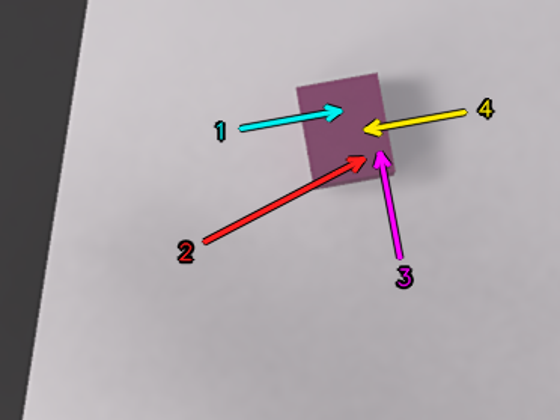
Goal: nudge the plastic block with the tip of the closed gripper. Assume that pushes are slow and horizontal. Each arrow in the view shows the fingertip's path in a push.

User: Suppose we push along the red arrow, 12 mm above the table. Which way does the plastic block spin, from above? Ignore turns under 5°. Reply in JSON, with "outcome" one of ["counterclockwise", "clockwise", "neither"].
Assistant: {"outcome": "counterclockwise"}
